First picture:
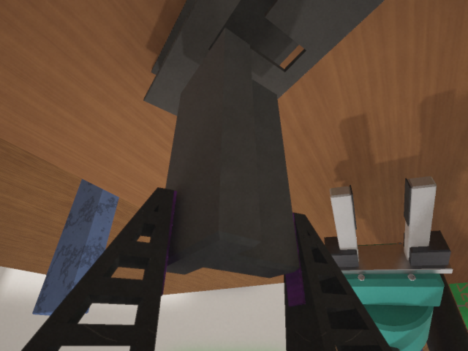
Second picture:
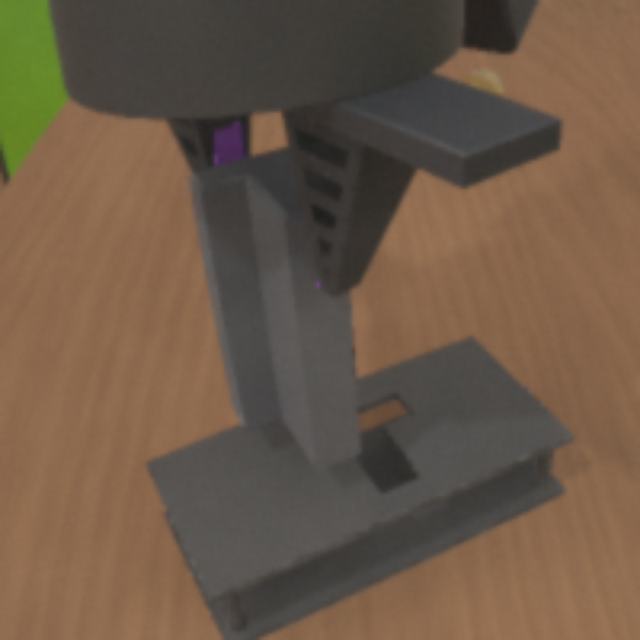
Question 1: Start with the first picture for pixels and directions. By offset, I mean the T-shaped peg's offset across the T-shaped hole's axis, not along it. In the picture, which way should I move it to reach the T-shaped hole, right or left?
right

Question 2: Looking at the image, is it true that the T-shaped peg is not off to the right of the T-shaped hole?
Yes

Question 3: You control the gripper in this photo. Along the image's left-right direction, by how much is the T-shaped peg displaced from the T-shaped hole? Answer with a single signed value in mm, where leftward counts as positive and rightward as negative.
+13.1 mm

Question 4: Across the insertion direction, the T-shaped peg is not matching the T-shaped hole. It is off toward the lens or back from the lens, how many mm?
Back from the lens, 9.8 mm.

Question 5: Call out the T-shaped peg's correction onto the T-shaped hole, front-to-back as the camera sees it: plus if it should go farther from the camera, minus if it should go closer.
-9.8 mm

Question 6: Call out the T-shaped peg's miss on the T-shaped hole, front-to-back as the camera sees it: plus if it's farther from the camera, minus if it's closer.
+9.8 mm
